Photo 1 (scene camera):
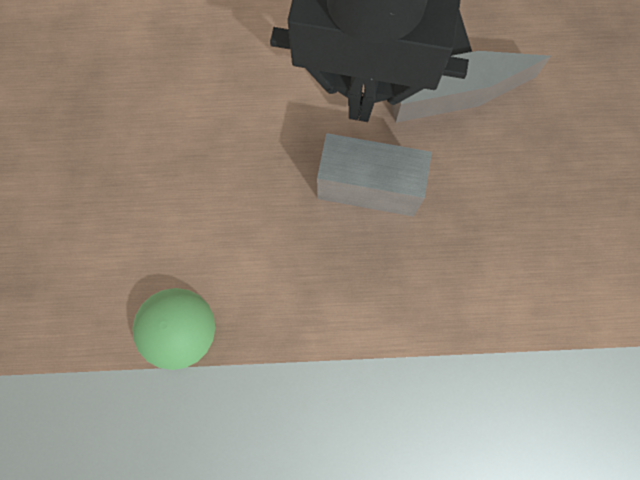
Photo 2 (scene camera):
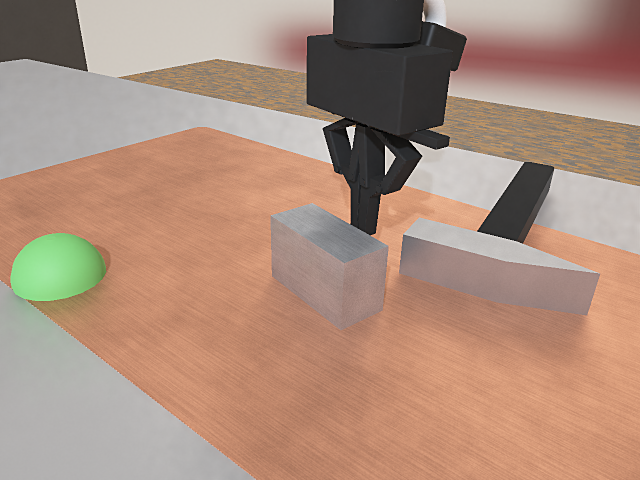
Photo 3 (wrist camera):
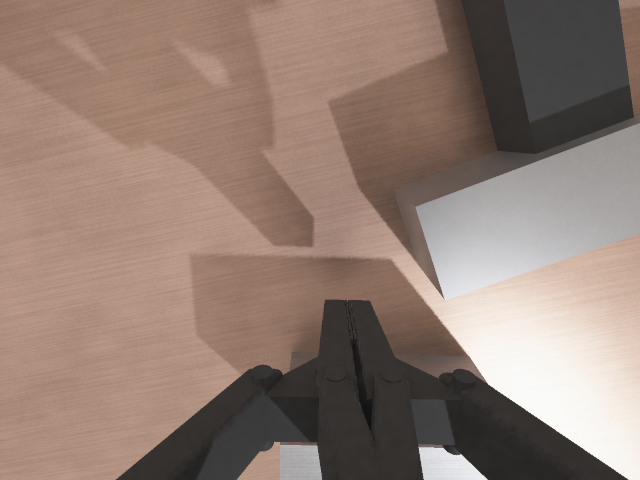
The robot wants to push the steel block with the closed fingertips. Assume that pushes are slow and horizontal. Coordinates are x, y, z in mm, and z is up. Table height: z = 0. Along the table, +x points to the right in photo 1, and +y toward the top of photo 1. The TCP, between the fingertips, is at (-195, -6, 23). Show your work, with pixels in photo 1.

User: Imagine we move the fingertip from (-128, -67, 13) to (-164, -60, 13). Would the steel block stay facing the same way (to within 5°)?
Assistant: Center of mass: (371, 176)
Path: (453, 196) to (403, 187)
The line of the push goes through the center of mass.
That leaves almost no lever to turn it.
Answer: Yes.
